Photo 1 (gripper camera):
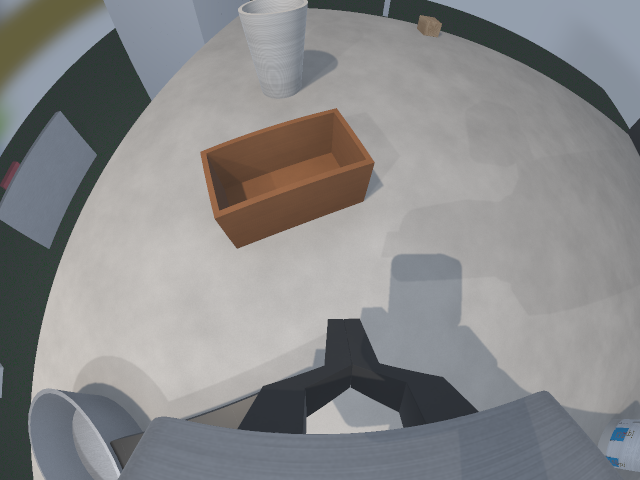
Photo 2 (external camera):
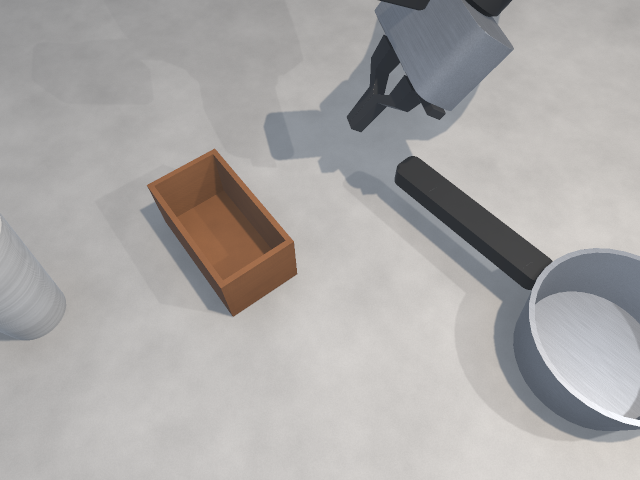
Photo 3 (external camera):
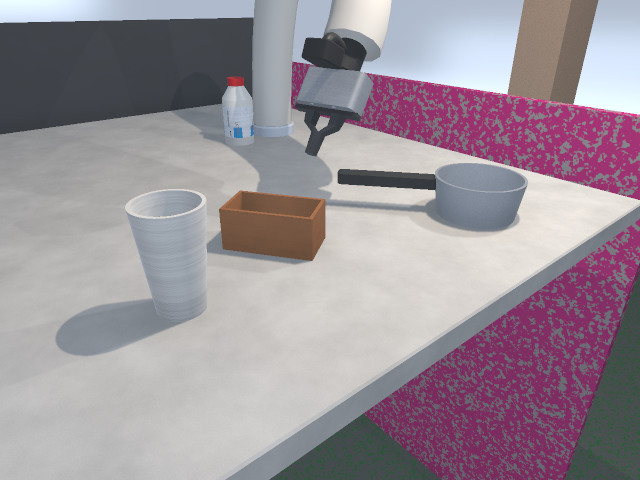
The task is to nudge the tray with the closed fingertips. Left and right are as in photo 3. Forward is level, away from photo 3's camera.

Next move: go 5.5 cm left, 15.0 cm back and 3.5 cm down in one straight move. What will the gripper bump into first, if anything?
The tray
